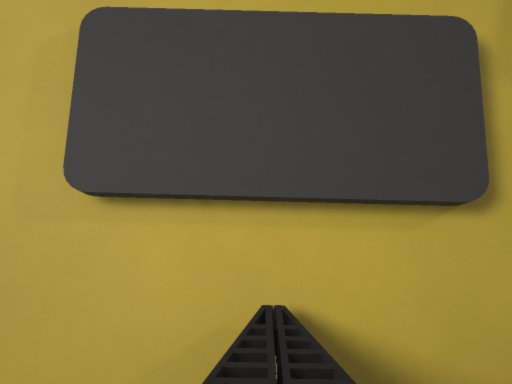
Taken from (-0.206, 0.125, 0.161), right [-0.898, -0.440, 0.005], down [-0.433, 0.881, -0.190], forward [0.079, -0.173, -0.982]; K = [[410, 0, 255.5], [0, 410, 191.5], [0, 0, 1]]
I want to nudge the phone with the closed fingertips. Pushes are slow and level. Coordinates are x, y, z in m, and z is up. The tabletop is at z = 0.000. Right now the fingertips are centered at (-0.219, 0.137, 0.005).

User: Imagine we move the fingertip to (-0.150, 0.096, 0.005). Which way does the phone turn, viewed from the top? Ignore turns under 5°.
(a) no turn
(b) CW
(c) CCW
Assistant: b

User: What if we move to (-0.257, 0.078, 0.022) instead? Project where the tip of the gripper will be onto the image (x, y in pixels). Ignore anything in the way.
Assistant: (450, 211)
